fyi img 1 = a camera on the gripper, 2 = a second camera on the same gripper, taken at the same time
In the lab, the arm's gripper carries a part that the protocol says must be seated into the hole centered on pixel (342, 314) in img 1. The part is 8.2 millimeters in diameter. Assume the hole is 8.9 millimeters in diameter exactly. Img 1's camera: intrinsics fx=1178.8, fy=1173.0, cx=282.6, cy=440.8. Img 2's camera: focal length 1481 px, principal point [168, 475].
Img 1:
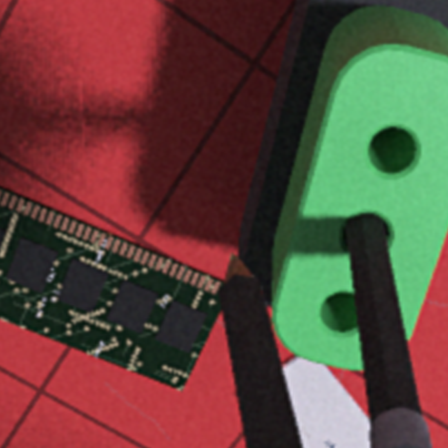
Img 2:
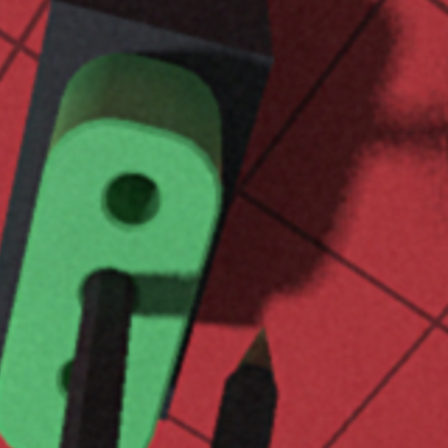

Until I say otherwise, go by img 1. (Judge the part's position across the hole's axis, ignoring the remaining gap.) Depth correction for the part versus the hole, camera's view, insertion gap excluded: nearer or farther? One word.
farther
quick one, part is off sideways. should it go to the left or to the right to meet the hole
to the right
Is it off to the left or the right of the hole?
left
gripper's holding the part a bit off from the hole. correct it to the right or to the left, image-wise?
to the right
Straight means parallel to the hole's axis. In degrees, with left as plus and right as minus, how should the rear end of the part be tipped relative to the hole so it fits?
+7°
